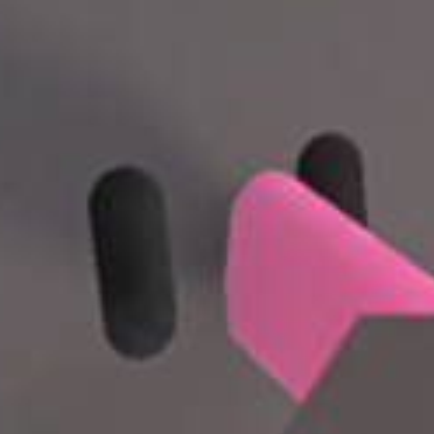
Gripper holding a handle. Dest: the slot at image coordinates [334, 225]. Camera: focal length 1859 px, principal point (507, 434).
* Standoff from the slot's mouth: 0.19 cm
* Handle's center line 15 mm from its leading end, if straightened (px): (335, 282)
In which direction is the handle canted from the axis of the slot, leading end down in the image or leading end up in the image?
Up
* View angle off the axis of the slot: 29°
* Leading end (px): (246, 245)
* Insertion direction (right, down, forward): [-0.54, -0.26, 0.80]
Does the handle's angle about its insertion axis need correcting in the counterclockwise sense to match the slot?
Yes.
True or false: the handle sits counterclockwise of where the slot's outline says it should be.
False.
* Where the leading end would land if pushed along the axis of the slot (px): (236, 240)
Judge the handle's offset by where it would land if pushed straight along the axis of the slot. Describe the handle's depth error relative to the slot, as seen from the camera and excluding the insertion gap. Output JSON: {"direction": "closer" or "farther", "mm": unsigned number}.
{"direction": "closer", "mm": 7.8}
